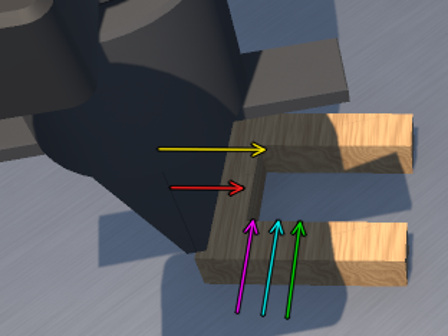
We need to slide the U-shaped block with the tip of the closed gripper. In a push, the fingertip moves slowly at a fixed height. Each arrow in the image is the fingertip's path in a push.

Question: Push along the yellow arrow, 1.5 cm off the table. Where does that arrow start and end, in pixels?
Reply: From (158, 149) to (264, 149)

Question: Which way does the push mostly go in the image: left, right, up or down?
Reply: right

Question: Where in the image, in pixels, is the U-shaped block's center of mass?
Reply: (297, 195)

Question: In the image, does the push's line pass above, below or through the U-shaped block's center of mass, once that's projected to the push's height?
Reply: Above it

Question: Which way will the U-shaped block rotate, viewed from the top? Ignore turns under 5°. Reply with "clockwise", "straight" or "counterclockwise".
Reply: clockwise
